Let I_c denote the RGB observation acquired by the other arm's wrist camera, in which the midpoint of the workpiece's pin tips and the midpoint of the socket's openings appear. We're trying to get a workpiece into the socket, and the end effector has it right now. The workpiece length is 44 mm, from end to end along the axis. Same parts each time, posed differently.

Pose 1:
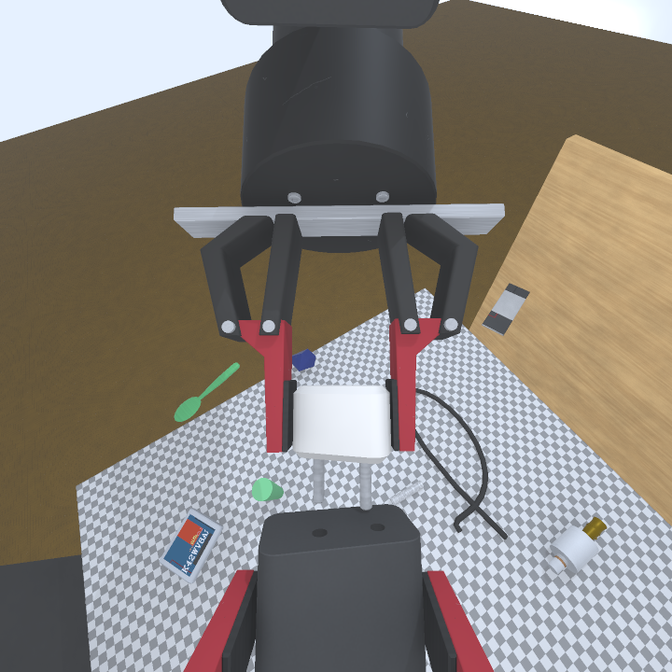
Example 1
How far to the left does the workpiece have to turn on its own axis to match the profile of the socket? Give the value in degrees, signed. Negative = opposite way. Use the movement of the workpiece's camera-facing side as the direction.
-28
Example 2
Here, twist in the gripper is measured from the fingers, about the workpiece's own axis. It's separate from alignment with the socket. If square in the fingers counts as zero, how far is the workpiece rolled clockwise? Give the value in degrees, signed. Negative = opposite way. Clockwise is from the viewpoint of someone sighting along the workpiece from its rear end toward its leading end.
19
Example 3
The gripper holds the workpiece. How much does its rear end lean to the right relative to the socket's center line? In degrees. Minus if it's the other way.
0
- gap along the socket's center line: 1 mm

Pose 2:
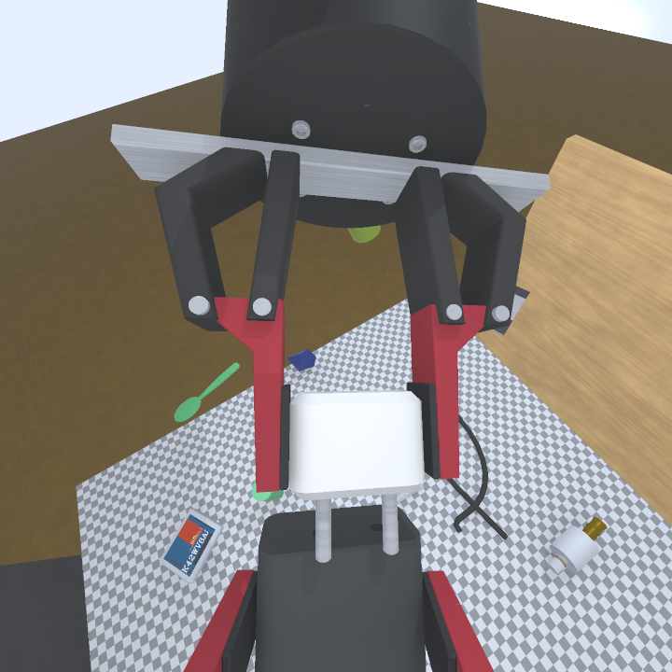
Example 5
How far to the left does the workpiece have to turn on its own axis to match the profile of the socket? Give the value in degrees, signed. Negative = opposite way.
0
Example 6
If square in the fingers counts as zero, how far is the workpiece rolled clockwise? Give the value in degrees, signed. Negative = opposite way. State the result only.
0
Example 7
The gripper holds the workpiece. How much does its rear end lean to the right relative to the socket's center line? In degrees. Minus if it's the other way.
0
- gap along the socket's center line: 0 mm

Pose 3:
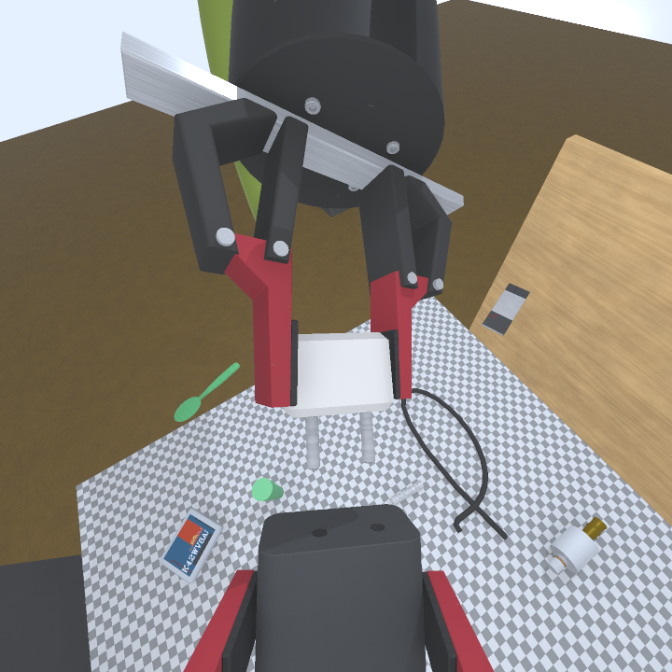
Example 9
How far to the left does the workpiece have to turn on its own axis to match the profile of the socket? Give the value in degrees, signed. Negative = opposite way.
1
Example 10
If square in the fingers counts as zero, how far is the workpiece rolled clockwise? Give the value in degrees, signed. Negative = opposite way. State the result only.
21
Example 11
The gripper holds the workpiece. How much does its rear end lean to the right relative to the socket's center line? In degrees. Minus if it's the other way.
-3
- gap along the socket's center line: 20 mm

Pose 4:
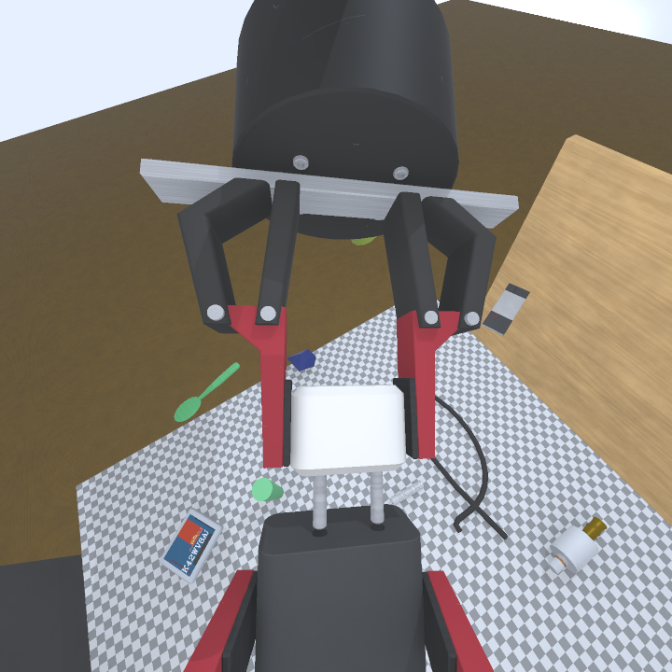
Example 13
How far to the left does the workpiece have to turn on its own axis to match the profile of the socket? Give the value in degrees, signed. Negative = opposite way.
0
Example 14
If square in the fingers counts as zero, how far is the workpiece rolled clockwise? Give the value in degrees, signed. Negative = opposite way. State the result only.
0
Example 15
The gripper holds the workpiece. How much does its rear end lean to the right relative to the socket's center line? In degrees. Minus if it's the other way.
0
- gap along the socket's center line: 2 mm
